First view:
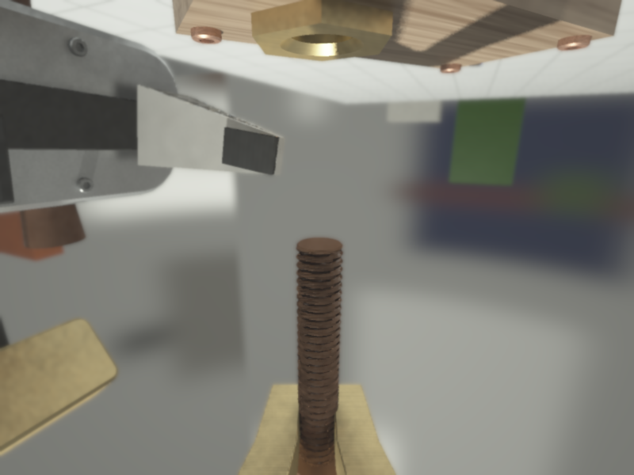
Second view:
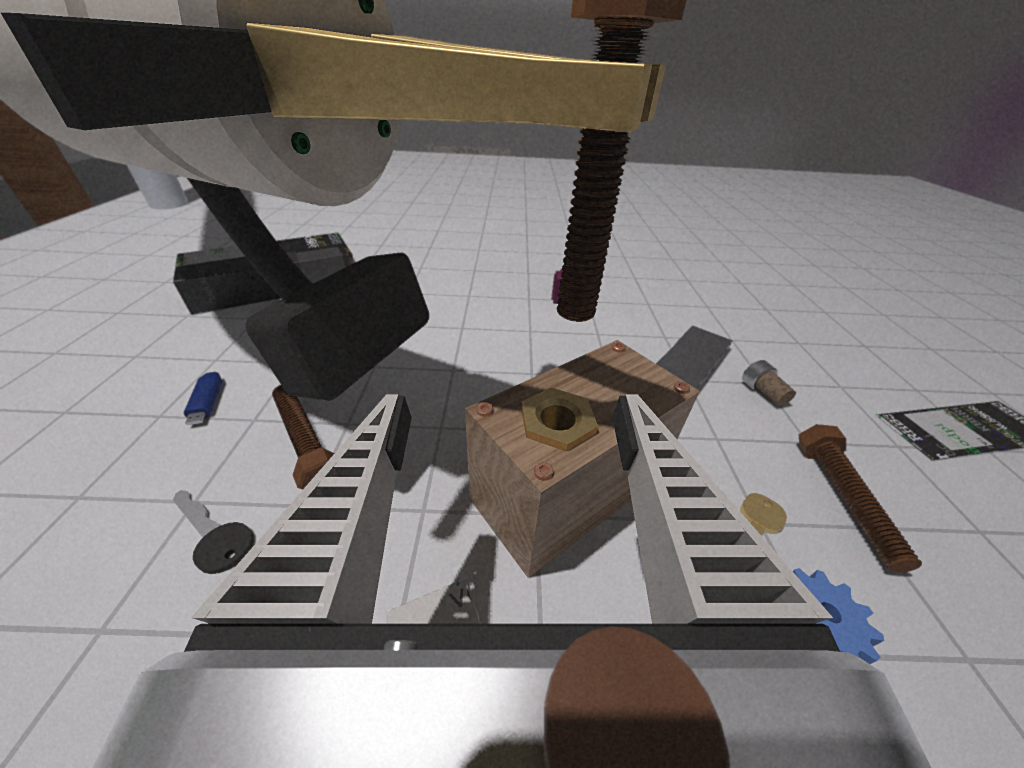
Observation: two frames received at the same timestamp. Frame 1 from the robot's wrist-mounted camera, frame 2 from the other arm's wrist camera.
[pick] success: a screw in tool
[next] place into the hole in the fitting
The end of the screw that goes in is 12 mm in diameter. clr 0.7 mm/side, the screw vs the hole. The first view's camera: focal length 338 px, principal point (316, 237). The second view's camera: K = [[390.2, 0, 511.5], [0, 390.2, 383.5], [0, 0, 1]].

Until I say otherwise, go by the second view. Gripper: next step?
It's lined up and straight, so guide it straight in.

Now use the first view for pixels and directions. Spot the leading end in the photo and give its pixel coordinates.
(319, 243)

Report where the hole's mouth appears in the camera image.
(321, 46)

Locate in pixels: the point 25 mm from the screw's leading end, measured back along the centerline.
(318, 332)

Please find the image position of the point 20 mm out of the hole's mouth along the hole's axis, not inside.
(321, 145)

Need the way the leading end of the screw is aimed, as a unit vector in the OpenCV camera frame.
[0.01, -0.96, -0.29]

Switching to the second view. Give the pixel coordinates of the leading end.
(575, 312)

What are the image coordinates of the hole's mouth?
(558, 413)

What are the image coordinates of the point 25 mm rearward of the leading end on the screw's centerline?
(589, 228)

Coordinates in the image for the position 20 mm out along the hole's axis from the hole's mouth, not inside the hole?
(565, 371)

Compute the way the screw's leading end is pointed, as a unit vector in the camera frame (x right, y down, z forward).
[-0.04, 0.76, 0.65]

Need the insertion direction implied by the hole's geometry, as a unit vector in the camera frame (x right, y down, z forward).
[-0.04, 0.76, 0.65]

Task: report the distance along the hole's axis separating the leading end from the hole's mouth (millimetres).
43.2

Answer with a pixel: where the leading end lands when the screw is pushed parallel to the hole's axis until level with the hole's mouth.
(558, 414)

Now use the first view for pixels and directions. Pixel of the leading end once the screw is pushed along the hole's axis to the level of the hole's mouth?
(320, 46)
